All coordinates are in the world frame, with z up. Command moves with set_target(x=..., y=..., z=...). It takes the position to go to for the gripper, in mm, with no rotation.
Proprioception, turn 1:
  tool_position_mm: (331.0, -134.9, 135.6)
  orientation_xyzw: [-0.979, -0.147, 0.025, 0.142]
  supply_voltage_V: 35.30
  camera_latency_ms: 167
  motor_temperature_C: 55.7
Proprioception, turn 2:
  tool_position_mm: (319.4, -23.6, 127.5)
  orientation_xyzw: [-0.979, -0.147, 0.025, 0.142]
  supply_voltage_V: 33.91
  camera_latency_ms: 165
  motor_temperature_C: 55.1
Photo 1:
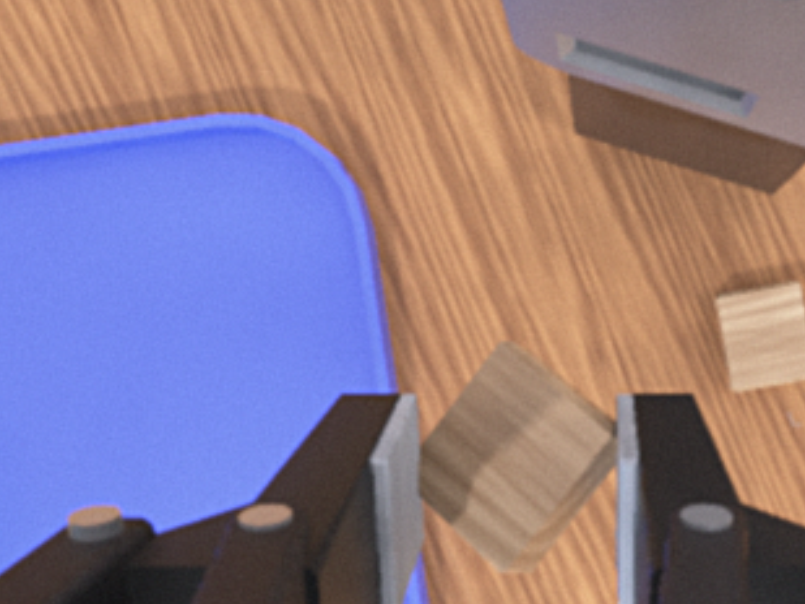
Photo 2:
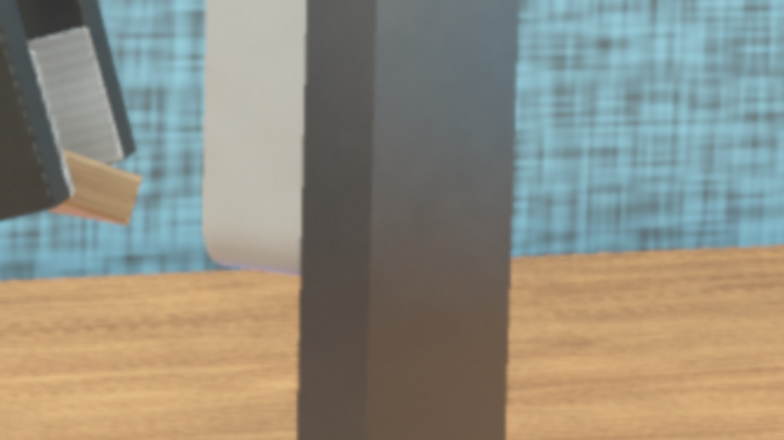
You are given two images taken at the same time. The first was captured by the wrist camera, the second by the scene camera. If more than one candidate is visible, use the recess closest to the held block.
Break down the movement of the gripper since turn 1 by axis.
(-11.6, 111.3, -8.1)

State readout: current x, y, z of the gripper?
(319.4, -23.6, 127.5)

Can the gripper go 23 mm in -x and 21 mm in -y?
set_target(x=296.4, y=-44.6, z=127.5)

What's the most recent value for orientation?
[-0.979, -0.147, 0.025, 0.142]
